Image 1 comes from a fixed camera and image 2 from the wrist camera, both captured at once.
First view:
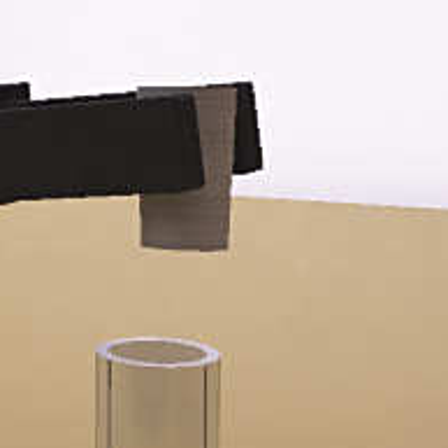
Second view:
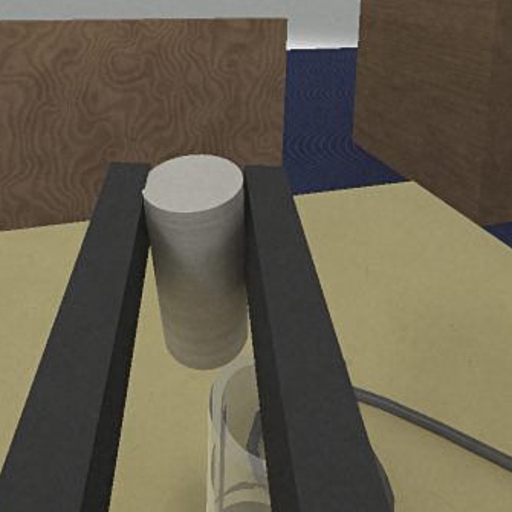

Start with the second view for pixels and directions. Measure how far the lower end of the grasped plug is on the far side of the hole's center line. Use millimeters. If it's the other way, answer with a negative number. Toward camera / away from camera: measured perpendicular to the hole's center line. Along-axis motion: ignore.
-2.8
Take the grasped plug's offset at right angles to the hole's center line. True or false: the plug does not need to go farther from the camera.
False
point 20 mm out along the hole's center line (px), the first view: (158, 268)
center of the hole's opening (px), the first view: (157, 351)
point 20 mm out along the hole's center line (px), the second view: (269, 334)
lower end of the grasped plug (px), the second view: (206, 327)
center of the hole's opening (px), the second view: (266, 407)
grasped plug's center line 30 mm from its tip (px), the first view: (186, 123)
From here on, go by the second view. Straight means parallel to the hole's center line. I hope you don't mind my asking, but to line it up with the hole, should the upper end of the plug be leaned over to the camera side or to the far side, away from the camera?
Far side
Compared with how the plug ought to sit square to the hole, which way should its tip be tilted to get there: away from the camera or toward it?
Toward it
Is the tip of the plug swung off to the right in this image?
Yes.
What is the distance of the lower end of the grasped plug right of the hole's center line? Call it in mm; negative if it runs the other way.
-15.5
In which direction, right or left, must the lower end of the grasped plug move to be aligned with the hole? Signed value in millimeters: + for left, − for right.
-15.5
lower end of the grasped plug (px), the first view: (184, 247)
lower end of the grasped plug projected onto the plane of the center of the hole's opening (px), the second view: (204, 409)
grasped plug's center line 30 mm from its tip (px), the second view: (195, 215)
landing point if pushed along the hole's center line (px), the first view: (183, 338)
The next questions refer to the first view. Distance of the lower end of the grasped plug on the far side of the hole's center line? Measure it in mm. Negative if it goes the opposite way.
+14.6
